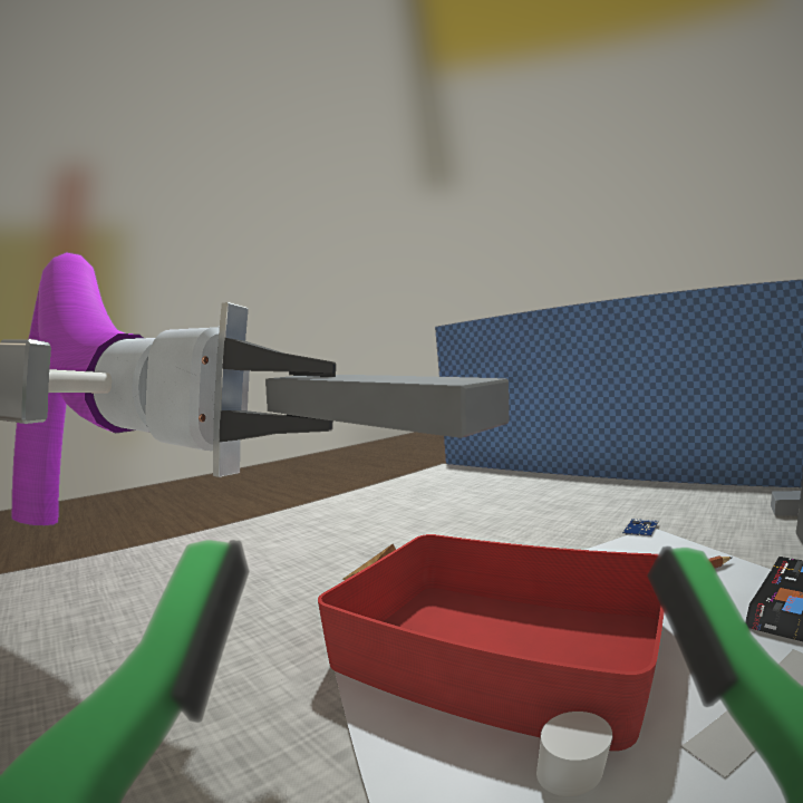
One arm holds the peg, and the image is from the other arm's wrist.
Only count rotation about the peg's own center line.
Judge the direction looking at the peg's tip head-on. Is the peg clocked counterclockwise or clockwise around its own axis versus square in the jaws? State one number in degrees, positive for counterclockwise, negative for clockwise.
8
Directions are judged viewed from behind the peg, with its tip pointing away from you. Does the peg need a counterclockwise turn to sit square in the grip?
yes
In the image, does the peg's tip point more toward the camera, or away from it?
toward
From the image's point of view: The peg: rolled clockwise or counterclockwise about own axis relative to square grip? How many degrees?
8° counterclockwise
